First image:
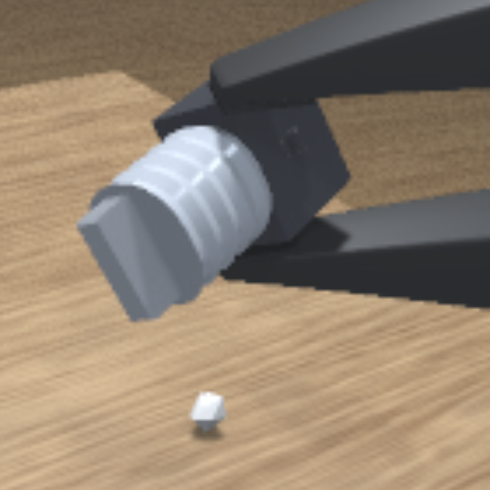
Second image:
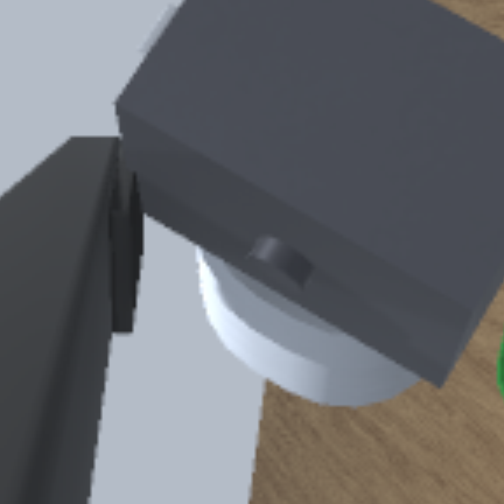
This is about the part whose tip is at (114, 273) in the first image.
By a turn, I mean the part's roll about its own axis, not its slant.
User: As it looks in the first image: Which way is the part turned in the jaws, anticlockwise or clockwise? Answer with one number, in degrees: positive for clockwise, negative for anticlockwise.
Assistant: -31

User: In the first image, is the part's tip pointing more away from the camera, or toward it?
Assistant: Toward

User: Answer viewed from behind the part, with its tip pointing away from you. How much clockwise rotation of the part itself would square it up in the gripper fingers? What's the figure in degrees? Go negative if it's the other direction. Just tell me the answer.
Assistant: -31

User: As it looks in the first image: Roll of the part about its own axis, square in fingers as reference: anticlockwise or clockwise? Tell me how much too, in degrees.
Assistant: Anticlockwise, 31 degrees
